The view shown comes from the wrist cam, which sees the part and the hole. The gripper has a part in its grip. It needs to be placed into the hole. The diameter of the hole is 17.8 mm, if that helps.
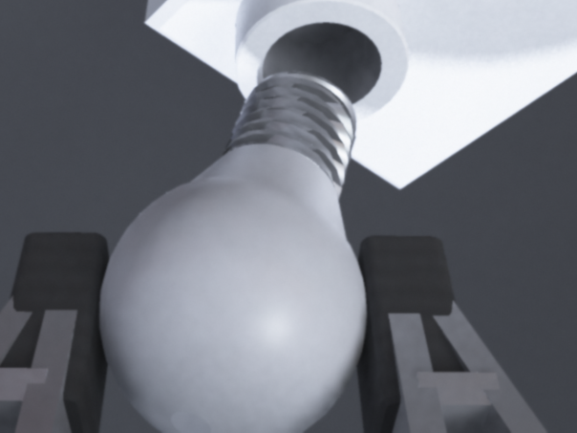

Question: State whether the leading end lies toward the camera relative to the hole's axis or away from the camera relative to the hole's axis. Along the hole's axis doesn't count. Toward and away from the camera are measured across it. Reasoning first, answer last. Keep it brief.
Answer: Leading end at (302, 115), hole at (321, 69)
Gap along the axis ≈ 5.8 mm
Pushed straight in, it lands at (300, 88)
Its miss has a component of 17.4 px away from the camera
Scale that way ≈ 4.97 px/mm
Offset = 17.4 / 4.97 = 3.5 mm
Answer: away

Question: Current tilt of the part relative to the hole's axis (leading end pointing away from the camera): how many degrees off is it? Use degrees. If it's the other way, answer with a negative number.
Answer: 7

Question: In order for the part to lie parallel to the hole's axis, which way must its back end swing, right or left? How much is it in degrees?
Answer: right, 15 degrees
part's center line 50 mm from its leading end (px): (193, 418)
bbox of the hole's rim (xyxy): [262, 22, 381, 112]
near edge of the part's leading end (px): (299, 72)
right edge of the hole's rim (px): (381, 64)
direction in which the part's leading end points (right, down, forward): [0.27, -0.57, 0.78]
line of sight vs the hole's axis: 41 degrees
